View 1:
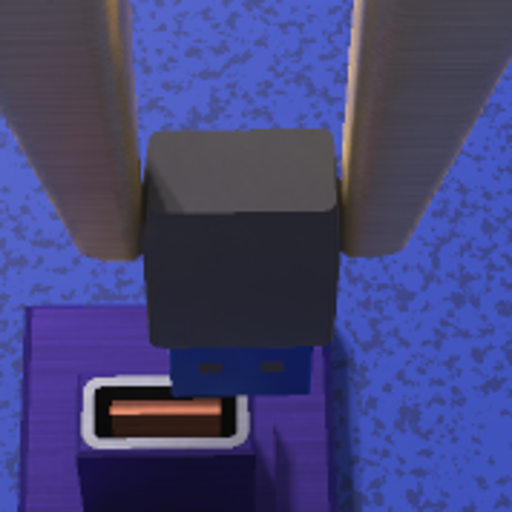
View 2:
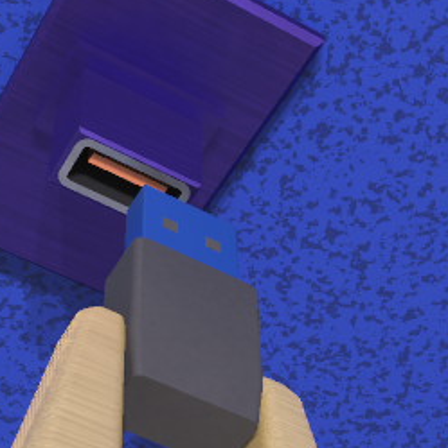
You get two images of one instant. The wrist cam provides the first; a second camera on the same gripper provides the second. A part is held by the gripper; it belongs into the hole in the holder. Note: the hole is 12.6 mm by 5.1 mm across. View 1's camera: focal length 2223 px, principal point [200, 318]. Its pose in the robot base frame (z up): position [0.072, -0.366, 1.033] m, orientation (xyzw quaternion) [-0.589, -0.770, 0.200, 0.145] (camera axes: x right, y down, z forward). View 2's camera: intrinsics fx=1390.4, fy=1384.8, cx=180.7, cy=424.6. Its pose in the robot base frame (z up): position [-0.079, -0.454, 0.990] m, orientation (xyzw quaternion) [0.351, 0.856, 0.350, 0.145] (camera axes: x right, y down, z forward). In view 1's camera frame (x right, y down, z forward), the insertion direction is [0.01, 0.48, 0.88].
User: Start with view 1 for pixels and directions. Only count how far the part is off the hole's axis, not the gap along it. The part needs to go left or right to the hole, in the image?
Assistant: Left
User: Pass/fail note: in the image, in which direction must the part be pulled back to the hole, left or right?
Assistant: Left
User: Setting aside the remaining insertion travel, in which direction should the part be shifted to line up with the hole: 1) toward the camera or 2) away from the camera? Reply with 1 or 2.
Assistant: 1
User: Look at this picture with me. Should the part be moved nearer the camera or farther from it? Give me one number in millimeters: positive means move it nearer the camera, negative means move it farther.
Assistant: +2 mm
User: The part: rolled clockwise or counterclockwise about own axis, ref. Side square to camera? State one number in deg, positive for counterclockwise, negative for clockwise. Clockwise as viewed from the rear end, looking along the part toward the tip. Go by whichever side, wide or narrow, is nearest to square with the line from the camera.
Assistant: 1
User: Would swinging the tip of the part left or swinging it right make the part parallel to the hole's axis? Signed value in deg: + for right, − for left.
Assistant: 0
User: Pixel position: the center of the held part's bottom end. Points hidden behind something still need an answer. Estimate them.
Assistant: [240, 374]
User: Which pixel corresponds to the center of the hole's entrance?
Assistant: [165, 412]
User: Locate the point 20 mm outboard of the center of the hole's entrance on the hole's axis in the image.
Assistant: [158, 302]
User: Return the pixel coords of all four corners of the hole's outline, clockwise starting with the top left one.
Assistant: [94, 387], [236, 385], [237, 437], [93, 439]
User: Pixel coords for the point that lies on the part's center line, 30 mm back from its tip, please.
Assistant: [241, 192]
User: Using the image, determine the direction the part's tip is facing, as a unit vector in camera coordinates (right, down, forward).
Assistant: [0.01, 0.48, 0.88]
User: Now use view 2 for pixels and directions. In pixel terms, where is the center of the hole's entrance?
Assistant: [124, 184]
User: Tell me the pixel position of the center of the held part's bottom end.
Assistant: [181, 218]
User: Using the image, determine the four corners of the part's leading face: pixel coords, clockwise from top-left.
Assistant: [144, 182], [237, 225], [217, 253], [125, 211]
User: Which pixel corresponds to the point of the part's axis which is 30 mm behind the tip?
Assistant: [181, 400]
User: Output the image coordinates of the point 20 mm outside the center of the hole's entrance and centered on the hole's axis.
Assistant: [118, 295]
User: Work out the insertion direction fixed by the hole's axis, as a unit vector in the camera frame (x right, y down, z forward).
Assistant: [0.00, -0.70, 0.71]
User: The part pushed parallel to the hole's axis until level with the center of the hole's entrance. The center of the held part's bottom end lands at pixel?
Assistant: [181, 198]
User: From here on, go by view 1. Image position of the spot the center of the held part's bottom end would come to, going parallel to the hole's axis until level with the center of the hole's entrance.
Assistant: [240, 394]
